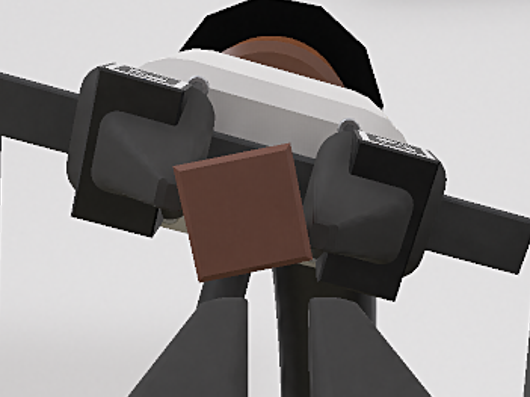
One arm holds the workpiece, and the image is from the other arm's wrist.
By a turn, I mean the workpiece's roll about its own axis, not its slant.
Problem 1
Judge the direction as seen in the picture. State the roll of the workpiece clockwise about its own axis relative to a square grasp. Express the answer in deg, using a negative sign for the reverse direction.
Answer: -26
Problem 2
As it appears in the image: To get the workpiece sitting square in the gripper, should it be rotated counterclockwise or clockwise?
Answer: clockwise
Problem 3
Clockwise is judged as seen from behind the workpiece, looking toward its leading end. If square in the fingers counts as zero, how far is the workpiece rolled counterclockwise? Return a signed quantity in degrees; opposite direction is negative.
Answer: -26
